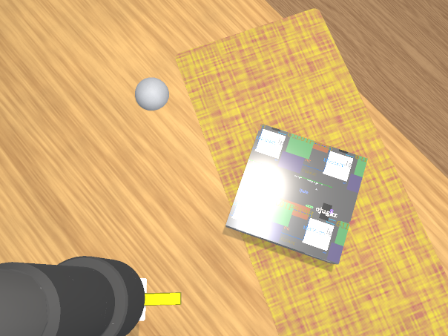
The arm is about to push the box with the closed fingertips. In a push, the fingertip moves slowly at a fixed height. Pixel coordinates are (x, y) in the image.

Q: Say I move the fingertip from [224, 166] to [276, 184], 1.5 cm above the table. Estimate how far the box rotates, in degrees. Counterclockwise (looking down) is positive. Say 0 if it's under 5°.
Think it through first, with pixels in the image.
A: In the image, it goes mostly right.
The center of mass is at [295, 193].
The push's line passes through the center of mass.
Pushing right, through the center of mass, slides it with almost no turn.
Answer: 0
